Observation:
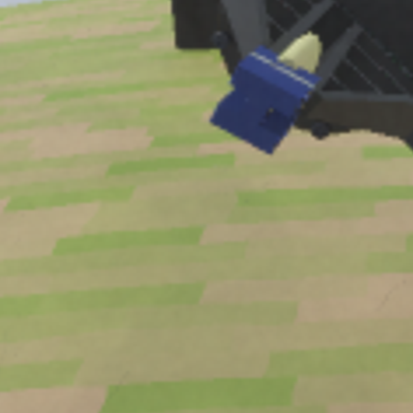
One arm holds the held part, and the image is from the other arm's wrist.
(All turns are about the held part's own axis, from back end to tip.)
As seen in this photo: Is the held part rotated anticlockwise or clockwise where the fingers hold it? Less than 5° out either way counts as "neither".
anticlockwise
